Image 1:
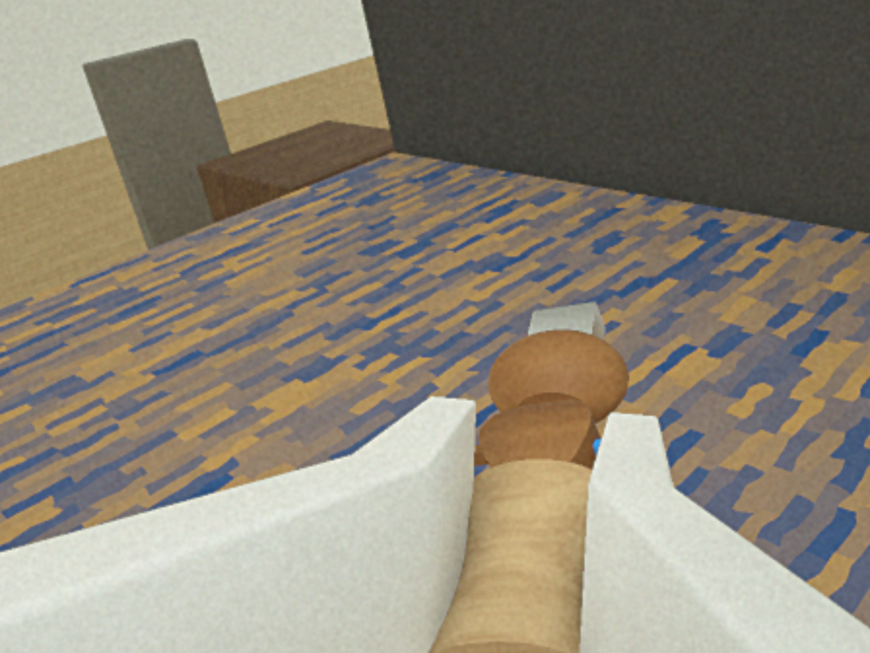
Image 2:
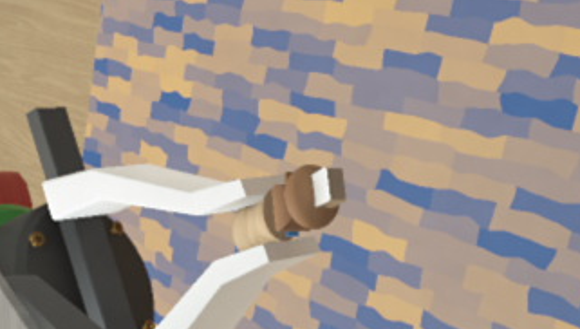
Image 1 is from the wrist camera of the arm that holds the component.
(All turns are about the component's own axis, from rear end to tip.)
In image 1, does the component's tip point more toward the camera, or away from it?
away
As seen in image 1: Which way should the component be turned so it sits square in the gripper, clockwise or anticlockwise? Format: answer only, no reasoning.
clockwise
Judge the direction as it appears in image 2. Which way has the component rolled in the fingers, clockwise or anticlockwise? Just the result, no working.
clockwise
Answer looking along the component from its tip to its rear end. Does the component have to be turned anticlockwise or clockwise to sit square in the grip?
anticlockwise
